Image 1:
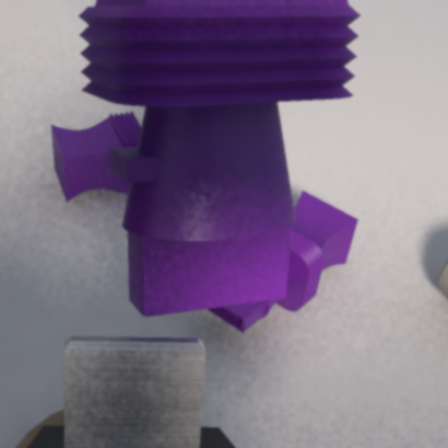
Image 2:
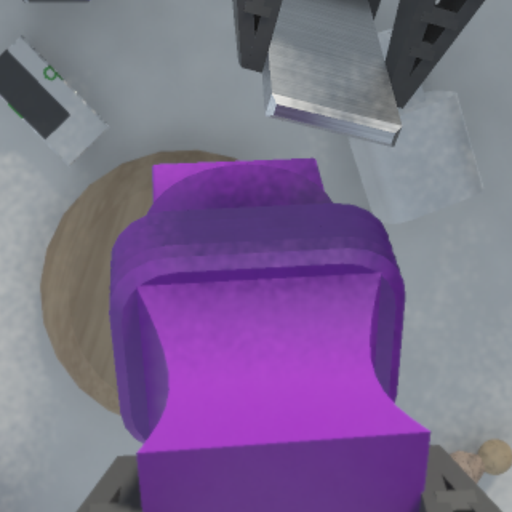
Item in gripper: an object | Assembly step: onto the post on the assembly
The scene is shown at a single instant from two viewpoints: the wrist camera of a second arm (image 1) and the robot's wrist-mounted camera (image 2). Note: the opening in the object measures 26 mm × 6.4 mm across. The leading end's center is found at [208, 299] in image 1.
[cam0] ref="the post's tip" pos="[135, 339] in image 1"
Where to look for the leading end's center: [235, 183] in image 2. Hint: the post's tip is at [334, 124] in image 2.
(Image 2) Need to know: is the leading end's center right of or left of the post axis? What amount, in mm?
Left, 18.5 mm

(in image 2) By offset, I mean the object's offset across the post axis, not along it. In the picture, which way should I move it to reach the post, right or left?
right

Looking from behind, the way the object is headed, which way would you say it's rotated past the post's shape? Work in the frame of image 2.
Counterclockwise.

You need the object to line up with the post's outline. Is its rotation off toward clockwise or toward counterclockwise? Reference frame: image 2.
It's off toward counterclockwise.

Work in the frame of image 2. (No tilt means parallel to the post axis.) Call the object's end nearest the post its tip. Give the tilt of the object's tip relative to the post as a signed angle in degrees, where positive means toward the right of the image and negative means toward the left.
-3°

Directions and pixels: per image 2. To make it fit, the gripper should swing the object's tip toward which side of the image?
Right

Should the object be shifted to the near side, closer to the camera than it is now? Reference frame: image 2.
Yes

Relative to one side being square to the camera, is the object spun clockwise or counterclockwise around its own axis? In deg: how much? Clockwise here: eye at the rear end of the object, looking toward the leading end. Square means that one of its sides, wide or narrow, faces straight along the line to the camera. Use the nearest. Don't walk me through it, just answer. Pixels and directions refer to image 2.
Clockwise, 6°

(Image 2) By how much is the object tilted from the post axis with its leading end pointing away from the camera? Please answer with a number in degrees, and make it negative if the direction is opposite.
1
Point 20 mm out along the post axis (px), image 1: [138, 224]
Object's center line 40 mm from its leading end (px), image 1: [212, 77]
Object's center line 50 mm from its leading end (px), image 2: [260, 357]
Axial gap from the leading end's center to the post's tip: 2.6 mm
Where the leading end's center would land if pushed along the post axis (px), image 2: [235, 176]
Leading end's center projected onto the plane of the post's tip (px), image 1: [207, 312]
